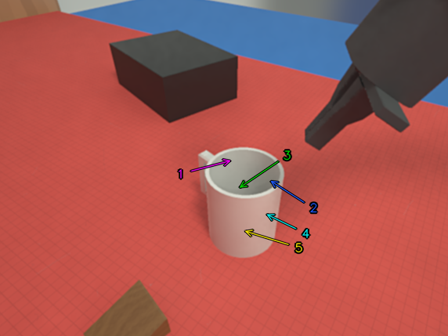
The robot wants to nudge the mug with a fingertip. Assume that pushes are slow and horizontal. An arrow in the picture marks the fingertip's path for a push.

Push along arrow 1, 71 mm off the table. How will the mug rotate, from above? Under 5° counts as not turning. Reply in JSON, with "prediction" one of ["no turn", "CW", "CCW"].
{"prediction": "CW"}
